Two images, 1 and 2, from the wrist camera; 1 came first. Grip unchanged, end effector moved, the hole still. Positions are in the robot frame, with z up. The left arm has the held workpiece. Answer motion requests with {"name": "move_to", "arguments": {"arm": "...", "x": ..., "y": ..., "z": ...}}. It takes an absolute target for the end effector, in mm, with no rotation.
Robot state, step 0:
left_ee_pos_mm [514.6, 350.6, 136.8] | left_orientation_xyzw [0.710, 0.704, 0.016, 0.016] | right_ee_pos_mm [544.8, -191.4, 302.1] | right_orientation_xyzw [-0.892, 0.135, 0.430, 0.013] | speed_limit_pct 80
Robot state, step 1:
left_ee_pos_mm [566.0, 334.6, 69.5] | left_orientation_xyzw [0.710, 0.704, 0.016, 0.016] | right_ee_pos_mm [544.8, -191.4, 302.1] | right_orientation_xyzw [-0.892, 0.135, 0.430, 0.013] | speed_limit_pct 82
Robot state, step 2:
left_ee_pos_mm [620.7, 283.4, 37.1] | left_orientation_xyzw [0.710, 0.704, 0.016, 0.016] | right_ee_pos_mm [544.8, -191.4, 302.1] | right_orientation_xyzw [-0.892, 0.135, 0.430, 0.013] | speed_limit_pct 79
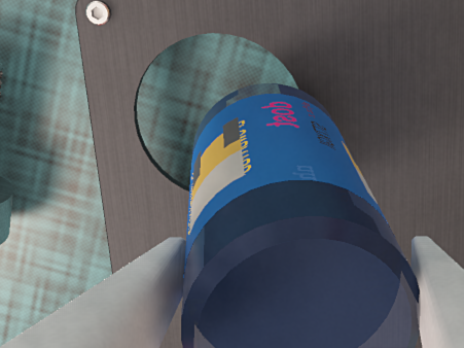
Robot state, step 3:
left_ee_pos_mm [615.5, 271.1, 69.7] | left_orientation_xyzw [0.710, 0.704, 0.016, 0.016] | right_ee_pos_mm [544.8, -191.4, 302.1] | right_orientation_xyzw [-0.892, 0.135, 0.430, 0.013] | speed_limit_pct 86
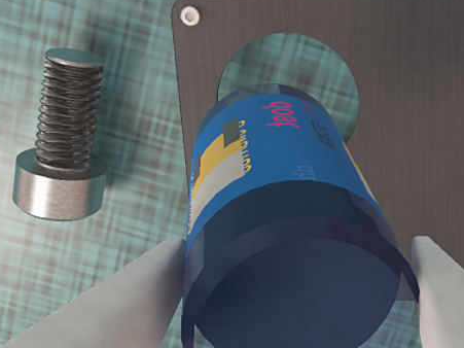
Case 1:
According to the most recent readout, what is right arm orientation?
[-0.892, 0.135, 0.430, 0.013]
